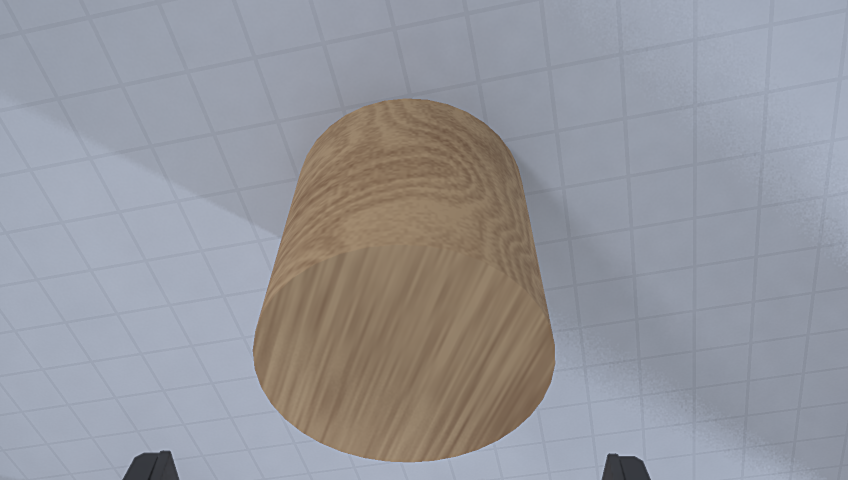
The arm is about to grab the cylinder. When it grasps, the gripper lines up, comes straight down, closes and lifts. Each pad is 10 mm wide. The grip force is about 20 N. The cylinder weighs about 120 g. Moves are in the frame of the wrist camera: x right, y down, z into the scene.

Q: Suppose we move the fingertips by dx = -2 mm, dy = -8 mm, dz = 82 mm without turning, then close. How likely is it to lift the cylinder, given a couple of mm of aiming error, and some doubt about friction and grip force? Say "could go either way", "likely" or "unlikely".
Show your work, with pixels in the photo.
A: Open fingertips: (271, 346) and (522, 348)
Their height above the table: 26 mm
Way in: clear.
The fingers overlap it by 38 mm from their tips.
They meet a corner or a slope.
That's too steep for friction to hold.
Answer: unlikely

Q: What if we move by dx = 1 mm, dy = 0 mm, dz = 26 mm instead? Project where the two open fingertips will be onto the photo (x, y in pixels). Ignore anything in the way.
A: (225, 427) and (575, 430)

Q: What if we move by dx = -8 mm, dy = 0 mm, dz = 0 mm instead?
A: (127, 467) and (553, 470)

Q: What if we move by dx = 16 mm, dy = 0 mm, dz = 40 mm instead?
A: (315, 409) and (632, 412)
